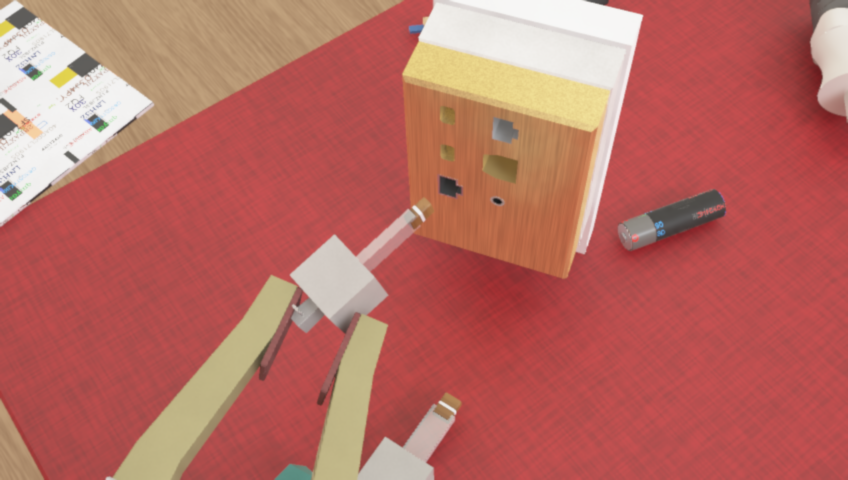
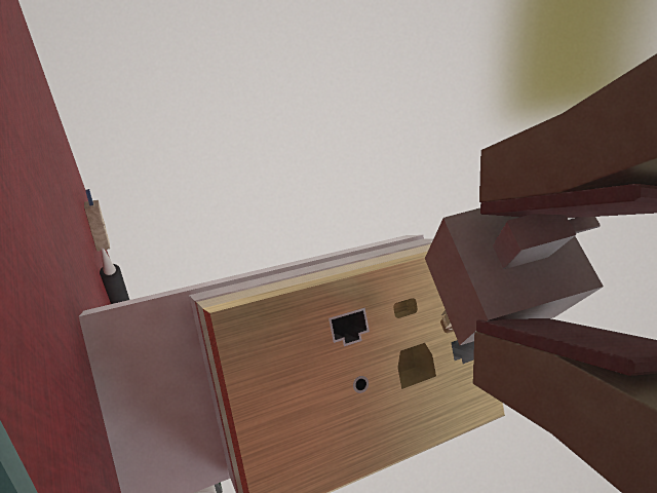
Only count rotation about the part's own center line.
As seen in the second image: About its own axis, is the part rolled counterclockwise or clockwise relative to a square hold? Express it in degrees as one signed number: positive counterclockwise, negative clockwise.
+18

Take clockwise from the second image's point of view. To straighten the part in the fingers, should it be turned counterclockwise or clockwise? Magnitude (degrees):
18 degrees clockwise
